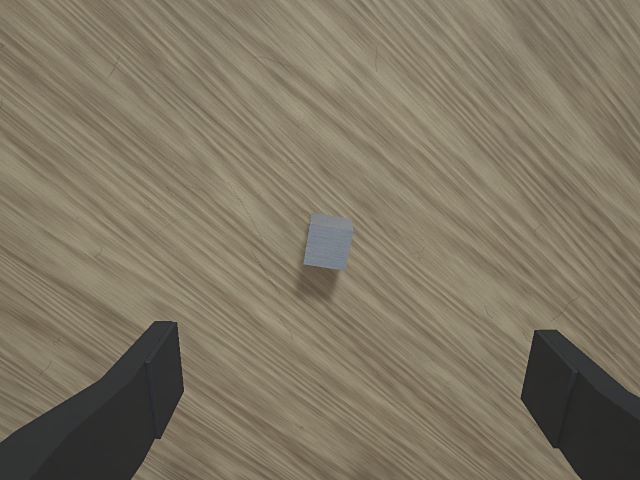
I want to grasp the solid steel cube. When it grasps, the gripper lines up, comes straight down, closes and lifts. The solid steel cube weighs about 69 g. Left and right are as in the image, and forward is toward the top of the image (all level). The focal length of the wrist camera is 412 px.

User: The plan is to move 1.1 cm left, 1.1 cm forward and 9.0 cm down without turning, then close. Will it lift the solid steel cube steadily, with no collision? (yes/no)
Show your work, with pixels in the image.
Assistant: Open fingertips: [217, 231] and [422, 236]
Their height above the table: 1.2 cm
Way in: clear.
The fingers overlap it by 0.8 cm from their tips.
Width at the pads: 2.1 cm
Once gripped, the pads press on it head-on.
Weight: about 69 g
Center of mass: [327, 240], 0.3 cm horizontally from the middle of where it's gripped
The pads can hold that.
Answer: yes
